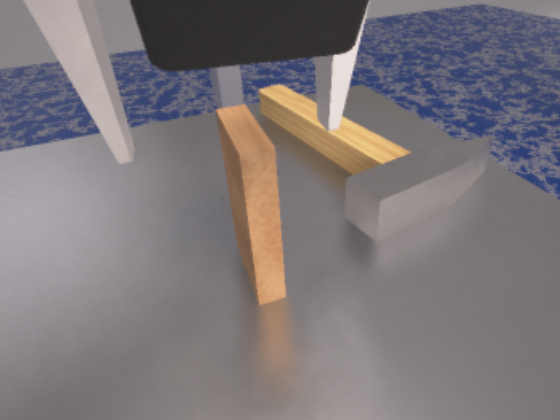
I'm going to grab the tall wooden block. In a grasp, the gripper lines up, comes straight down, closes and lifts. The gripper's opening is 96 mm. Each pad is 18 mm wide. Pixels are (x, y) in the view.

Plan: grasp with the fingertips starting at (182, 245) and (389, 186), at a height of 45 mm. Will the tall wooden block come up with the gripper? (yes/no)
yes
